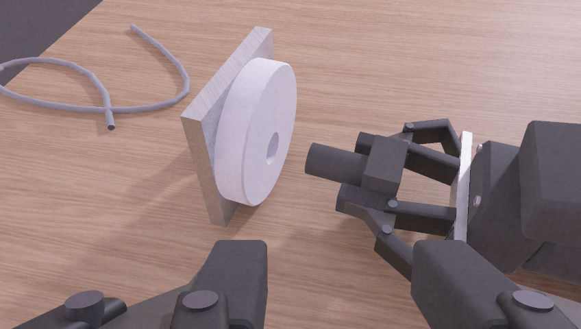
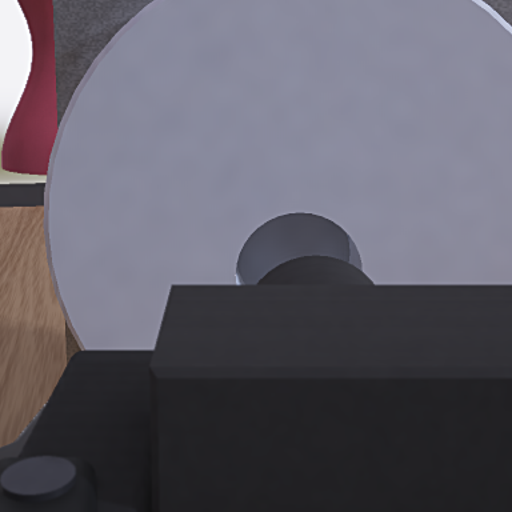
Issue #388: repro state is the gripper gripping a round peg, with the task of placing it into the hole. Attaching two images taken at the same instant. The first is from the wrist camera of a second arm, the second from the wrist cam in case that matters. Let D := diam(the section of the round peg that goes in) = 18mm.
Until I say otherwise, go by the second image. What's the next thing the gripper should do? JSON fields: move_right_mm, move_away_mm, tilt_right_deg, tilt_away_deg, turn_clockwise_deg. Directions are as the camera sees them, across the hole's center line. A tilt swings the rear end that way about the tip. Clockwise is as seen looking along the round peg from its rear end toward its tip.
{"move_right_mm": 0.0, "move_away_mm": -0.3, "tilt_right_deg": 0, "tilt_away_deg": 0, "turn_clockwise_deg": 0}
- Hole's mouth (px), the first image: [272, 148]
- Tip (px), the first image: [309, 157]
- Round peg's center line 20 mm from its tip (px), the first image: [344, 167]
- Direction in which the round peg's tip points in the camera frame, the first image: [-0.94, -0.25, 0.23]
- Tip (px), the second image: [314, 326]
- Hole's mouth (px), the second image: [299, 274]
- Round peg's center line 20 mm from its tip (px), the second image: [334, 395]
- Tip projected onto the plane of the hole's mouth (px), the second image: [299, 276]
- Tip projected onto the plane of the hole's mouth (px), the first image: [272, 148]
